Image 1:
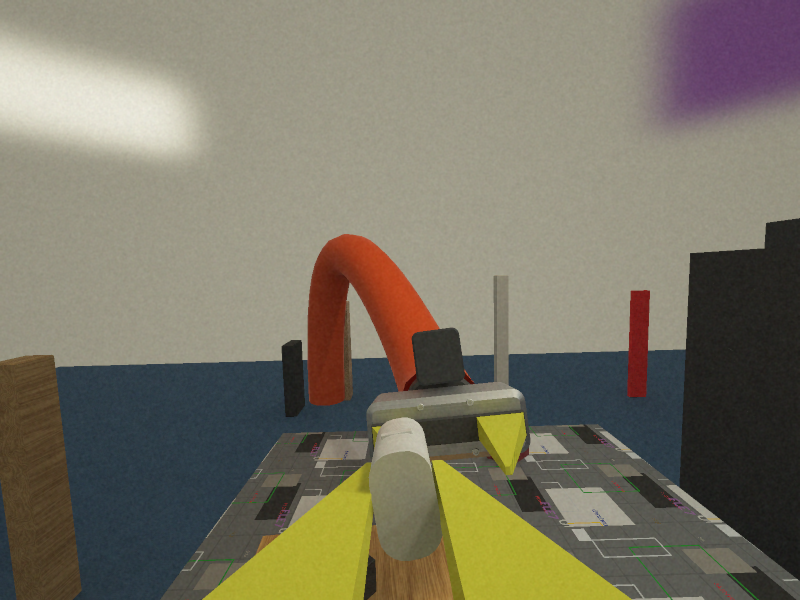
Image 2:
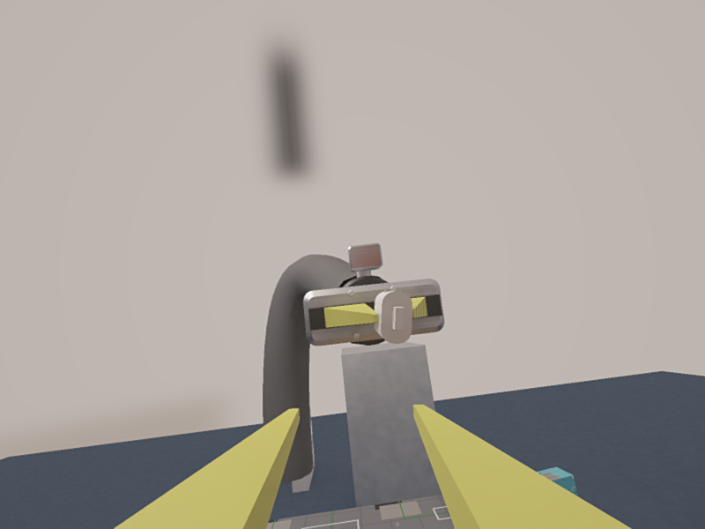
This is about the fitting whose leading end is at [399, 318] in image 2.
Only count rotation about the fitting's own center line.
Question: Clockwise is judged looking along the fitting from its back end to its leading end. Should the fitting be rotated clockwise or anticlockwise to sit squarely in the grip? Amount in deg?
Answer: Clockwise, 9.1°
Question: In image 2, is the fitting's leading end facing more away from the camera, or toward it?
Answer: Toward
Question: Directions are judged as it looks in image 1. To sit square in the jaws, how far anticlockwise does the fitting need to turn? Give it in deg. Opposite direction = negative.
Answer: -9.1
